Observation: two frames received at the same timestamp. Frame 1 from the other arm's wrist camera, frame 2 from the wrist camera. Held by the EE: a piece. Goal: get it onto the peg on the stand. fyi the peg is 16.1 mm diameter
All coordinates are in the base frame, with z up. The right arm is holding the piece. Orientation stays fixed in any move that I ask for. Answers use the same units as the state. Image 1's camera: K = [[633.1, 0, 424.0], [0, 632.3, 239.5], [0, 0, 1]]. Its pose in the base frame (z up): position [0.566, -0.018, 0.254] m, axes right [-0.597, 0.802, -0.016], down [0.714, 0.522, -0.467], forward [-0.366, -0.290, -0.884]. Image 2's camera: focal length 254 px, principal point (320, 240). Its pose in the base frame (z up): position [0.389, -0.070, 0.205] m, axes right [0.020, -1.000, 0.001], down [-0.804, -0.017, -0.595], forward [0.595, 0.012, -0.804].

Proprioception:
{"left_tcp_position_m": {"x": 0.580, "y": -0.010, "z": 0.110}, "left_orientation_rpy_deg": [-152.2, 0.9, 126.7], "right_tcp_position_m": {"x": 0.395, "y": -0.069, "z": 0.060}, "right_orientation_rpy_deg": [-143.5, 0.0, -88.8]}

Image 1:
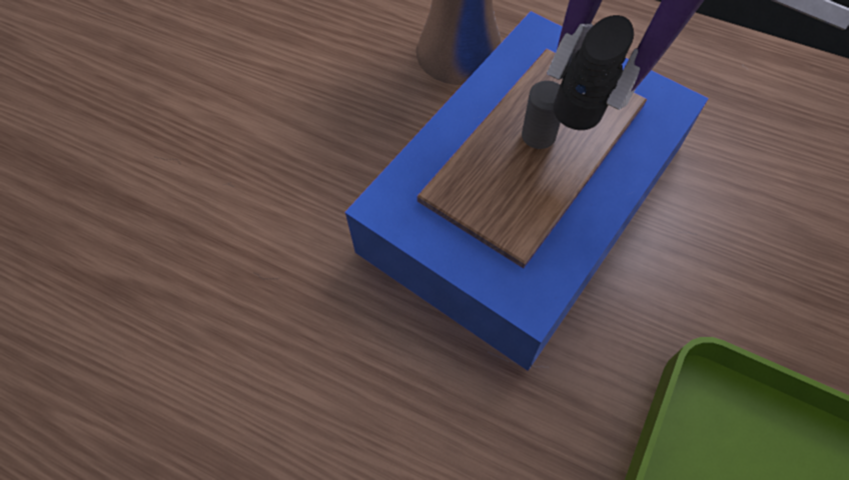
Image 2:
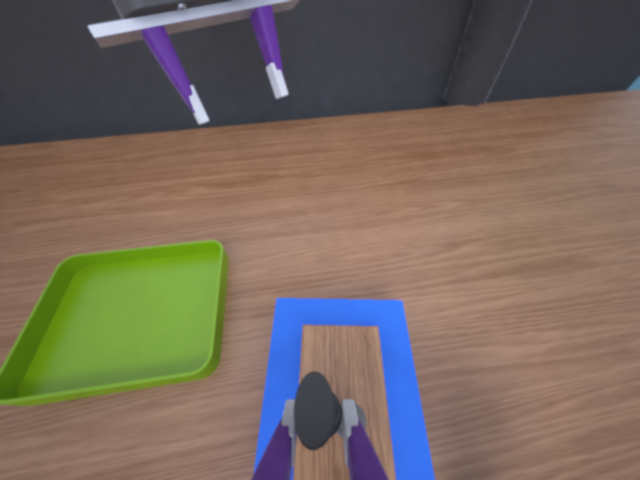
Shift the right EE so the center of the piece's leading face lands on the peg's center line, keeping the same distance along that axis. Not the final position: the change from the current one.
{"x": -0.002, "y": -0.015, "z": 0.000}
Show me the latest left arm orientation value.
[-152.2, 0.9, 126.7]
